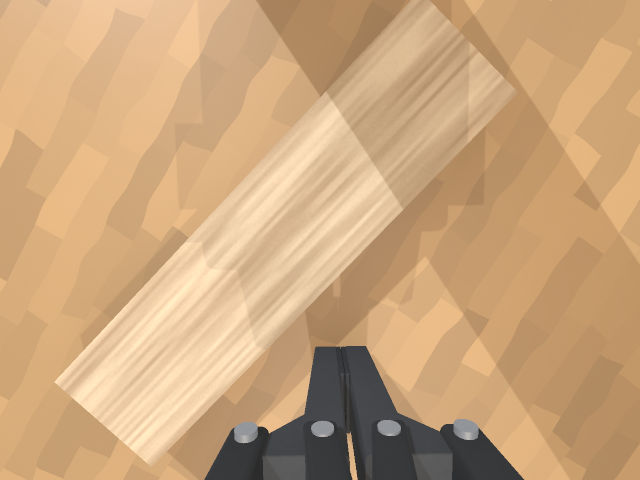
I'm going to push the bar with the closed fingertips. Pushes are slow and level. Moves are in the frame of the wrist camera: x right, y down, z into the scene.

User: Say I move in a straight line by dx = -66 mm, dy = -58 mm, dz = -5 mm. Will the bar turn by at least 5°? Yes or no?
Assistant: Yes
